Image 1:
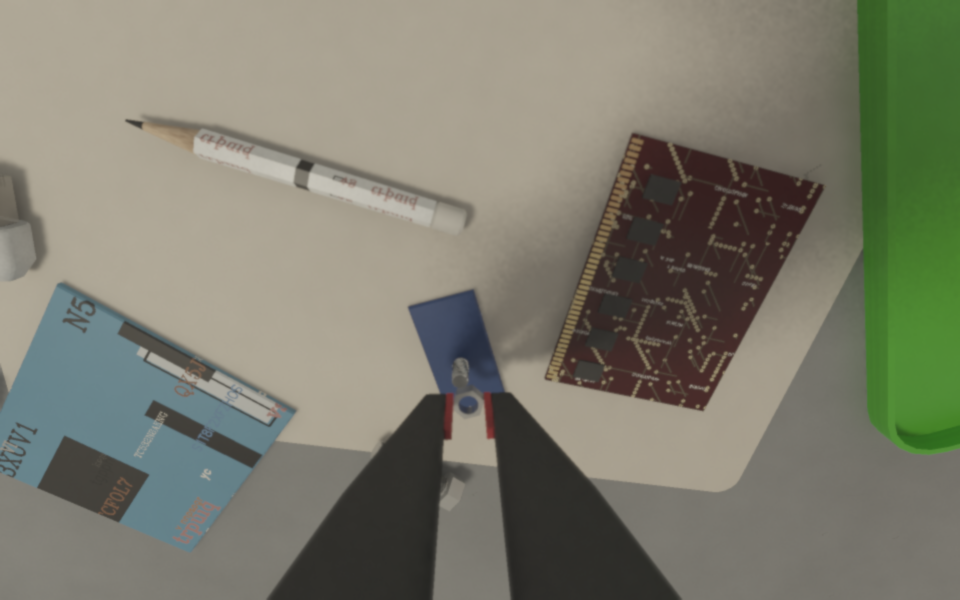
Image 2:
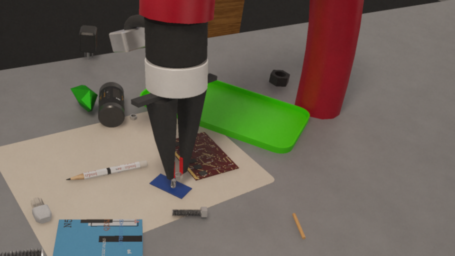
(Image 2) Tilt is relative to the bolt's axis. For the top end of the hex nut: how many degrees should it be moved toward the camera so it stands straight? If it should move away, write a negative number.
+6.1°
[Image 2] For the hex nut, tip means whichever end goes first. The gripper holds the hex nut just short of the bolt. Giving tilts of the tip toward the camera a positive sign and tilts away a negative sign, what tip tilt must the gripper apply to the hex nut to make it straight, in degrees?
-6.1°
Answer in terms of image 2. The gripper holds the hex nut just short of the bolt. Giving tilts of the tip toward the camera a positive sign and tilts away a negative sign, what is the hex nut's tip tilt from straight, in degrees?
+6.1°
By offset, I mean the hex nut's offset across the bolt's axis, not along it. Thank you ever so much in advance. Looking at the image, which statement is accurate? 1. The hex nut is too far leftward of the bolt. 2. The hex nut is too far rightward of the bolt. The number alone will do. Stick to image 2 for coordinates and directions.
2
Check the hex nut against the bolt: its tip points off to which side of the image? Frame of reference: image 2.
Right
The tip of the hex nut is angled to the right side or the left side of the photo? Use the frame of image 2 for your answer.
It is angled to the right side.
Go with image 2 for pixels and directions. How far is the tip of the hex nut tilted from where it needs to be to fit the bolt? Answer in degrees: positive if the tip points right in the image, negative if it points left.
+5.5°
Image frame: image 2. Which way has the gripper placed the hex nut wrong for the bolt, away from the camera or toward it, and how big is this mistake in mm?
Toward the camera, 1 mm.
